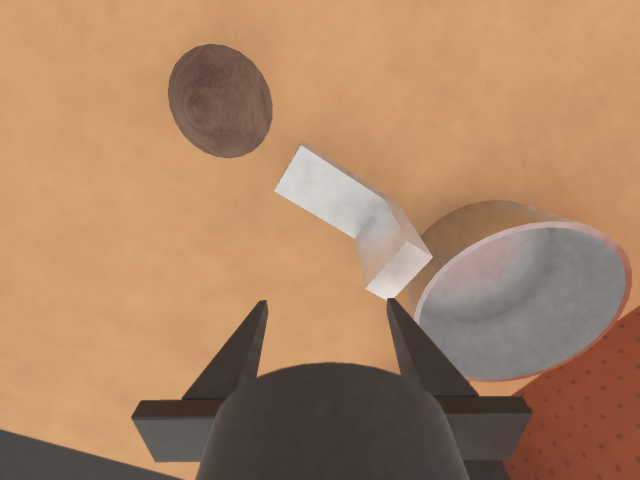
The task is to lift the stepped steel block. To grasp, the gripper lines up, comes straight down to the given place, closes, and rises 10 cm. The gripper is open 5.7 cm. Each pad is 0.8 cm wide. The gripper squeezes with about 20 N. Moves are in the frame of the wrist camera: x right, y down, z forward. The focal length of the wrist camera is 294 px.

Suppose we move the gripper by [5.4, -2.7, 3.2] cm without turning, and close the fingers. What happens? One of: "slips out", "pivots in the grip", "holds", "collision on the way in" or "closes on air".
collision on the way in

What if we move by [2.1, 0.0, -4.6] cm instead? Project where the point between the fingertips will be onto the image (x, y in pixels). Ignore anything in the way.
[396, 336]

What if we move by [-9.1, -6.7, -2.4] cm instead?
[99, 148]

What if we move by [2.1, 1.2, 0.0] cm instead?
[371, 329]

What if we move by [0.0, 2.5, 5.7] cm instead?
[324, 324]
